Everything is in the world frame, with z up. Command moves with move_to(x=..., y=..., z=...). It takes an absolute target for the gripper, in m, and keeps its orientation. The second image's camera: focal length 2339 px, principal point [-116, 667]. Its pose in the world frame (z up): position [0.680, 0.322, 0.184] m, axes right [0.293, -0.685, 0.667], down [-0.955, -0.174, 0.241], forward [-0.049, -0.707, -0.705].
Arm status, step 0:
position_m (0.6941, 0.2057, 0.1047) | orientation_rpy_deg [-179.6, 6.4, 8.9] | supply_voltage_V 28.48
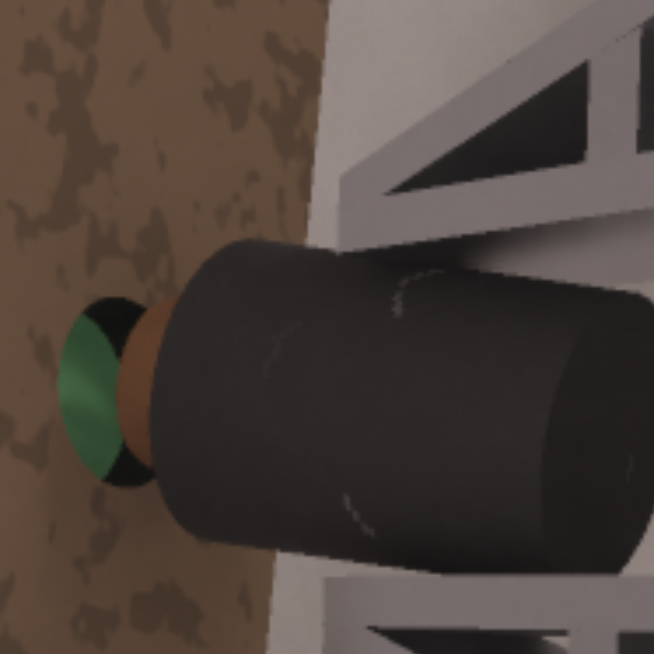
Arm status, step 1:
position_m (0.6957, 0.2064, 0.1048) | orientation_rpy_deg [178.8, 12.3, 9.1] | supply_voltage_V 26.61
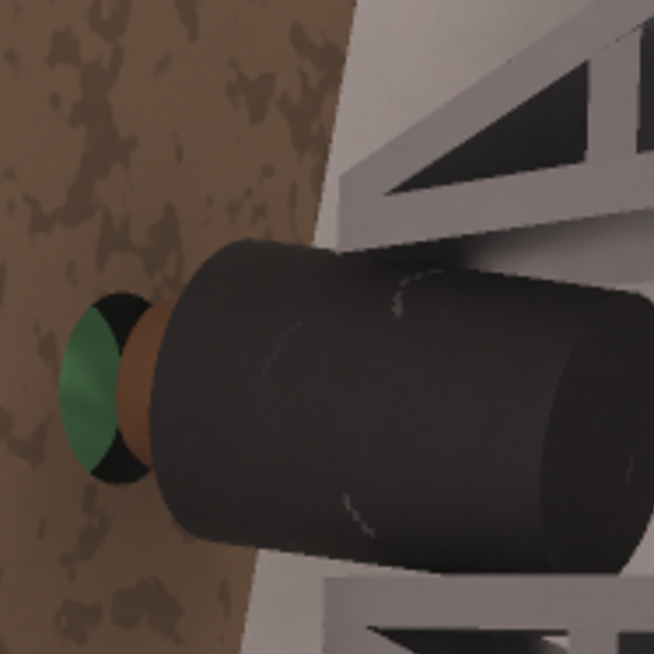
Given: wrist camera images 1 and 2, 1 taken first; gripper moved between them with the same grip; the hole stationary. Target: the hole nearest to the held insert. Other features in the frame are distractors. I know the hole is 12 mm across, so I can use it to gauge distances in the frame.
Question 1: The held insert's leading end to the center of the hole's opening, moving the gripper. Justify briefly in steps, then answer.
Now at (0.6957, 0.2064, 0.1048)
Move by (-0.0012, 0.0015, -0.0018)
x: 0.6957 - 0.0012 = 0.6945
y: 0.2064 + 0.0015 = 0.2079
z: 0.1048 - 0.0018 = 0.1030
So: move_to(x=0.6945, y=0.2079, z=0.1030)
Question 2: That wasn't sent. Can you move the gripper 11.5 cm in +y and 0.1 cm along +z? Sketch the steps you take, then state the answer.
Now at (0.6957, 0.2064, 0.1048)
Move by (0.0000, 0.1150, 0.0010)
x: 0.6957 + 0.0000 = 0.6957
y: 0.2064 + 0.1150 = 0.3214
z: 0.1048 + 0.0010 = 0.1058
So: move_to(x=0.6957, y=0.3214, z=0.1058)
